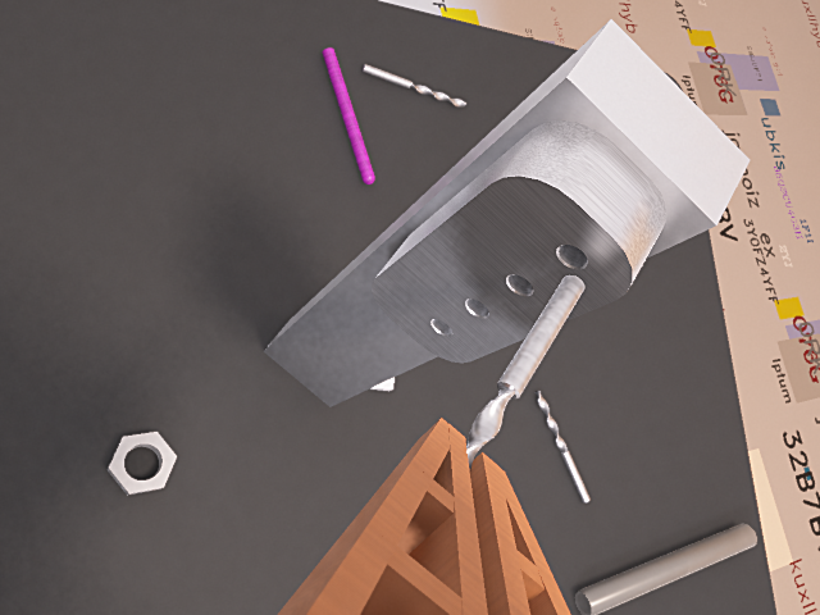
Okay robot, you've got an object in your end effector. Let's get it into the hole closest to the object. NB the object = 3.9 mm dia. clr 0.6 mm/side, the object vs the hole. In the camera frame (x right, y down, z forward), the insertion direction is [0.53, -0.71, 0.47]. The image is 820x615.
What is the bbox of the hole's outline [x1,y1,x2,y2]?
[558, 245, 586, 268]
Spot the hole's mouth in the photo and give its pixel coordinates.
[571, 257]
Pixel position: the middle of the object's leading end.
[575, 282]
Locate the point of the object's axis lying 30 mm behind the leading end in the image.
[488, 422]
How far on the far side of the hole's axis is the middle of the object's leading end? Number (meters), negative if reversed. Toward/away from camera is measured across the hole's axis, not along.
0.0014
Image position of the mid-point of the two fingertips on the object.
[461, 456]
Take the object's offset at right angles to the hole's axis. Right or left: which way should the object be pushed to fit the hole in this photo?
It should be pushed to the left.
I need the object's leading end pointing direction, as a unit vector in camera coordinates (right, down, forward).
[0.53, -0.71, 0.47]
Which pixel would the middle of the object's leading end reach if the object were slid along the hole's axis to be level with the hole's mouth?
[582, 269]
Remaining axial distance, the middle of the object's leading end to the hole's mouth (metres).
0.0030 m
